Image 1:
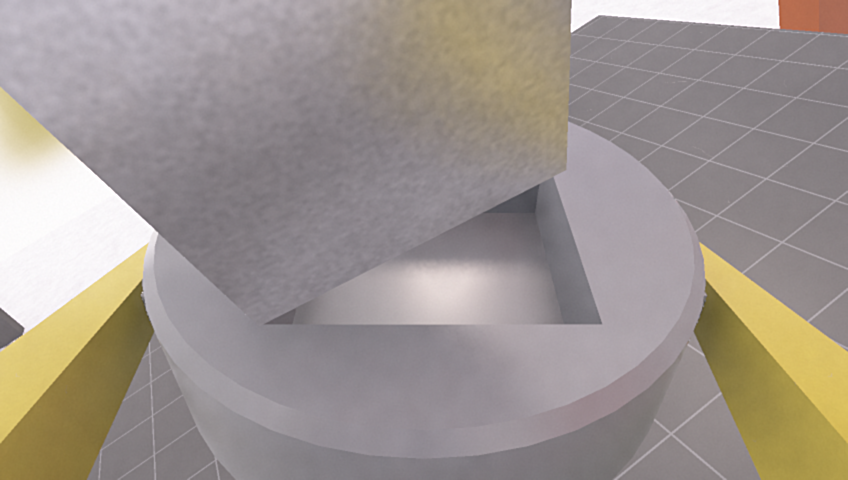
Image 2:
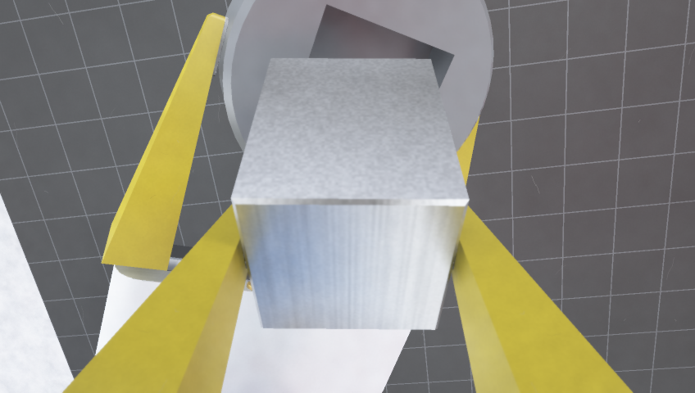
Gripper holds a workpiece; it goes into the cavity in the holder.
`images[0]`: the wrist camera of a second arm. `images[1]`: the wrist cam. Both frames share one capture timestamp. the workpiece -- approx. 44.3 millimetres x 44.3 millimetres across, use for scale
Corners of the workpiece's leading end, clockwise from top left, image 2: (274, 59), (427, 60), (412, 176), (287, 176)
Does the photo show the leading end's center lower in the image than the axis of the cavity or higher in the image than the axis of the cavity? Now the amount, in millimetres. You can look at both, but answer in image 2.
0.3 mm lower
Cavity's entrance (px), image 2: (367, 101)
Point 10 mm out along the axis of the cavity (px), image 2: (377, 111)
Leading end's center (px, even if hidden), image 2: (350, 124)
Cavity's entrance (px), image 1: (428, 220)
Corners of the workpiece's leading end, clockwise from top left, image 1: (199, 119), (423, 13), (557, 172), (266, 320)
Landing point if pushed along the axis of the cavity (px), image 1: (365, 236)
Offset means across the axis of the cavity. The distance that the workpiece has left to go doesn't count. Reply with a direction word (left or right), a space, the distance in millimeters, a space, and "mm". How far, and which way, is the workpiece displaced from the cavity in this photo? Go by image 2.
left 11.8 mm
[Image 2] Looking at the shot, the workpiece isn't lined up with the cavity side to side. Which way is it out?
Left
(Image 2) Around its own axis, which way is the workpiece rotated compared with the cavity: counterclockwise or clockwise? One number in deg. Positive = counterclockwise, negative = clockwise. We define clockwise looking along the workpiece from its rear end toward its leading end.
23
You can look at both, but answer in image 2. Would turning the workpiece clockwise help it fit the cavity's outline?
Yes.
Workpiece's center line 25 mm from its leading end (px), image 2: (350, 175)
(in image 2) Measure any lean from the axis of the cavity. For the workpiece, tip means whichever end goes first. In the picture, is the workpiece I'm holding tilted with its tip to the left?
No
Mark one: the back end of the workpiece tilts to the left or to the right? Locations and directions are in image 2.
left
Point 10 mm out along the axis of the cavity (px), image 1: (428, 172)
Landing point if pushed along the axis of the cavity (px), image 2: (334, 105)
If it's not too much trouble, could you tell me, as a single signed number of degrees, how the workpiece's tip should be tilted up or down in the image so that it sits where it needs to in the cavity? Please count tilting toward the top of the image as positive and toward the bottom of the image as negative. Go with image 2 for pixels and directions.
-13°
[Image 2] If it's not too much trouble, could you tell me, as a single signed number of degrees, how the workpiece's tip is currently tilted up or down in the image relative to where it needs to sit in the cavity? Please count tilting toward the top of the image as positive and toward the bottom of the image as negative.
+13°
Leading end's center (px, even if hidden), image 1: (357, 142)
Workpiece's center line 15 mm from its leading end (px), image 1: (324, 64)
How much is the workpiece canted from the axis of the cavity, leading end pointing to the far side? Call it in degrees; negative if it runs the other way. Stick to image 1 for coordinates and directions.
18
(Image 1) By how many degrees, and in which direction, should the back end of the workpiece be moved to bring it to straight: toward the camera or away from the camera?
18°, away from the camera
